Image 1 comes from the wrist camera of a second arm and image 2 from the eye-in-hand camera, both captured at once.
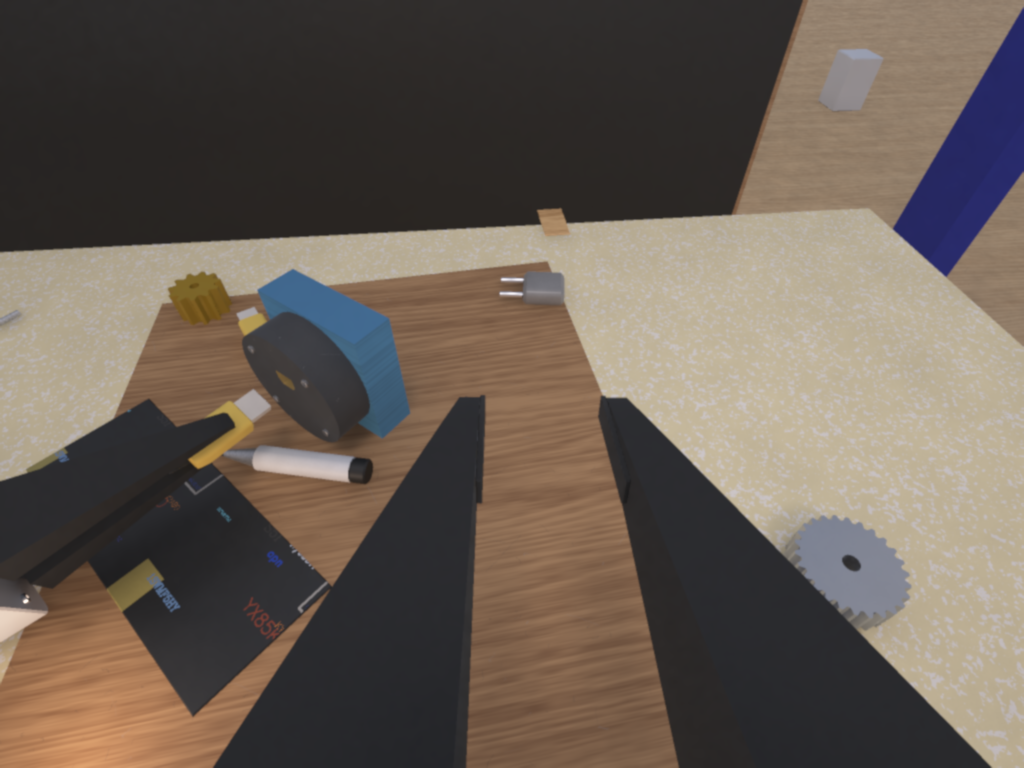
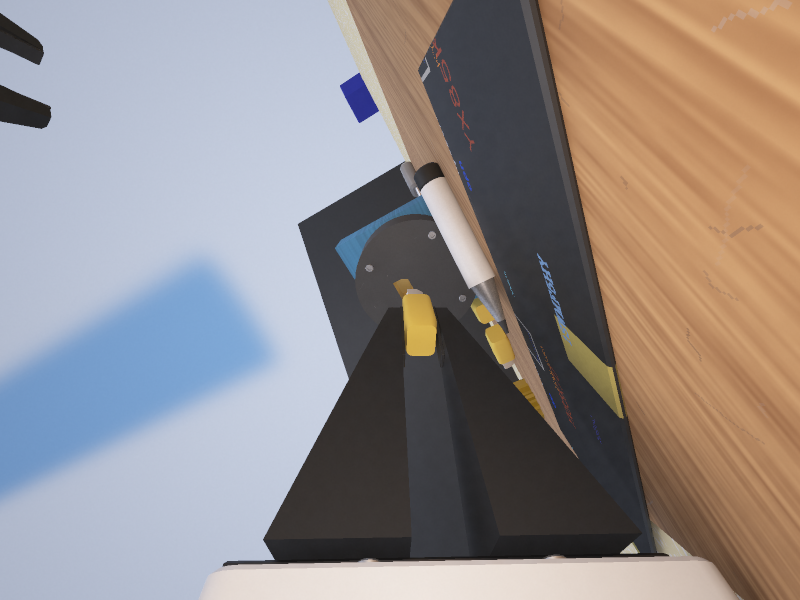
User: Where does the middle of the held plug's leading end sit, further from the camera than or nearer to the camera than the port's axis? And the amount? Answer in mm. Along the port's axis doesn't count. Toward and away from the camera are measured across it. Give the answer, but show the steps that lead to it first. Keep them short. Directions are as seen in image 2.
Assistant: Image 2: leading end at [414, 299], port at [404, 288]
Image 1: leading end at [262, 400], port at [285, 381]
Let g be the gap along the axis, d the offset away from image 2's camera, and s the offset to the right in image 2
s ≈ 4.9 mm
In image 2 it looks 6.7 mm out along the axis: 0.37 g + 0.93 d - 0.03 s = 6.7
In image 1 it looks 16.1 mm out along the axis: 0.96 g + 0.12 d + 0.26 s = 16.1
Solving: g = 15.3 mm, d = 1.3 mm
Final answer: 1.3 mm further
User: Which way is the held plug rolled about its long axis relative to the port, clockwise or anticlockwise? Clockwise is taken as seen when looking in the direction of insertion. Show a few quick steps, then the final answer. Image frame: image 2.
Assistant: Across its leading end, its midline runs from [406, 299] to [422, 299]
Matched to the port, that would run from [407, 302] to [421, 295]
So it's rolled about 29° clockwise
Final answer: Clockwise
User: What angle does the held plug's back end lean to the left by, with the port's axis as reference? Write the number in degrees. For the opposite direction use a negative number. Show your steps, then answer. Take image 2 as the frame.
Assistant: Leading end at [414, 299]
30 mm back along its center line: [418, 323]
If it were straight, that would be at [418, 323]
The difference has a component of 0.0 px to the right
At about 2.02 px/mm, that's 0.0 / 2.02 = 0.0 mm
Its back end leans asin(0.0 / 30) = 0° that way
Final answer: 0
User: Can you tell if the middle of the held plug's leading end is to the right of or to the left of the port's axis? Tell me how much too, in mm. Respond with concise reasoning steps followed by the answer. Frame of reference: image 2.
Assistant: Leading end at [414, 299], port at [404, 288]
Gap along the axis ≈ 15.3 mm
Pushed straight in, it lands at [412, 289]
Its miss has a component of 7.8 px to the right
Scale that way ≈ 1.58 px/mm
Offset = 7.8 / 1.58 = 4.9 mm
Final answer: 4.9 mm right
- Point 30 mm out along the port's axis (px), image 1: [240, 414]
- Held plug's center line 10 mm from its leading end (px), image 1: [247, 411]
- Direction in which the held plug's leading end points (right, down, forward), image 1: [0.58, -0.60, 0.56]
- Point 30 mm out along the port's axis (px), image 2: [406, 309]
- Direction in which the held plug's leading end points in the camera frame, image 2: [-0.02, -0.41, 0.91]
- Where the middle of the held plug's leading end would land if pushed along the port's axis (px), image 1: [285, 384]
